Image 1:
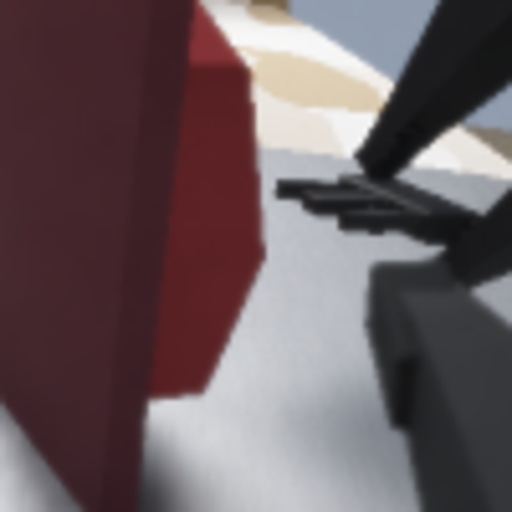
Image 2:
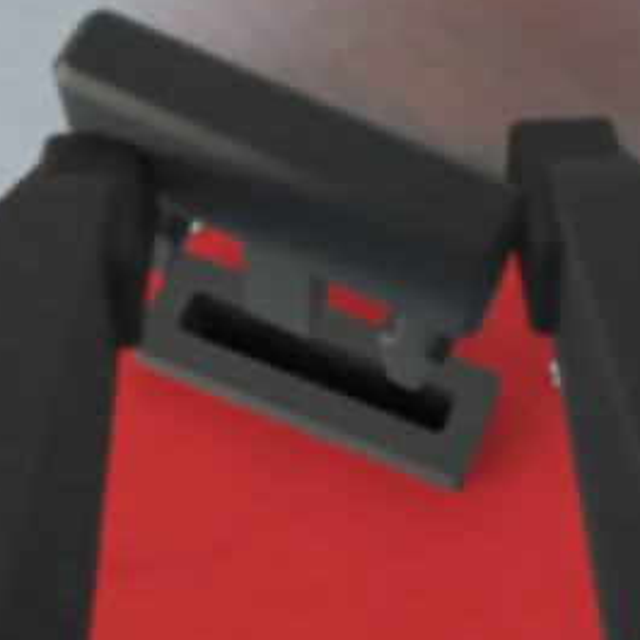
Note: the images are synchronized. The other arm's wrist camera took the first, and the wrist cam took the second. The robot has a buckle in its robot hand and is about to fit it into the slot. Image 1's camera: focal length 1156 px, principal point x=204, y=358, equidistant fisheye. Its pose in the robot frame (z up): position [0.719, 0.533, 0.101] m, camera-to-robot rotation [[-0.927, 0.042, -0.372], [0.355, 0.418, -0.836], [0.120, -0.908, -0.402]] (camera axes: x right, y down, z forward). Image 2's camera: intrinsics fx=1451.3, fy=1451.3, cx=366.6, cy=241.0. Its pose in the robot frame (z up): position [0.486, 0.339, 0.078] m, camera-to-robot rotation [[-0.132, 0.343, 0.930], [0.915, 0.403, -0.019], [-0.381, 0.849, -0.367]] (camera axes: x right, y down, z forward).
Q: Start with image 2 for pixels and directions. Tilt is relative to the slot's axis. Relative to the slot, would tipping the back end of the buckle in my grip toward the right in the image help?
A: No
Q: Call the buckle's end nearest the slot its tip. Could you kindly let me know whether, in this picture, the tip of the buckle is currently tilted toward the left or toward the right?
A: The tip is tilted toward the left.
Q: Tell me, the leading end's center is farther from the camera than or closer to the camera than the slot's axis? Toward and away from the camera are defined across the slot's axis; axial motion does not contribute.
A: closer
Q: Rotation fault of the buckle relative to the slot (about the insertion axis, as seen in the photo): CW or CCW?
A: CW
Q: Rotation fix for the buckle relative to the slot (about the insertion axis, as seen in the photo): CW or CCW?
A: CCW
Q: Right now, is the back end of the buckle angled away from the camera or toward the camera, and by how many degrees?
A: Away from the camera, 2 degrees
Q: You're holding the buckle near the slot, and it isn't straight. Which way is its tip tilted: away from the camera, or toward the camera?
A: toward
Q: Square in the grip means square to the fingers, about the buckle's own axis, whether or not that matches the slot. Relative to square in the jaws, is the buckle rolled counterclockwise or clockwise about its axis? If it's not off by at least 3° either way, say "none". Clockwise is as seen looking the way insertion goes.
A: clockwise
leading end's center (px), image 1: x=310, y=204
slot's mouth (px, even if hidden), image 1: x=174, y=236
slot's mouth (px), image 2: x=315, y=360
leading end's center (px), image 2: x=286, y=308
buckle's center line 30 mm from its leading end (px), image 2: x=286, y=146
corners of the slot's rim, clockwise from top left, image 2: x=194, y=288, x=458, y=393, x=441, y=435, x=175, y=328
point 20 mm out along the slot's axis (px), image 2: x=311, y=296
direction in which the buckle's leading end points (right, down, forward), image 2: [-0.05, 0.42, 0.90]
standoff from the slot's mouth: 30 mm
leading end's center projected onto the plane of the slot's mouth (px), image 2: x=297, y=405
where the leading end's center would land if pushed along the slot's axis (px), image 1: x=177, y=208
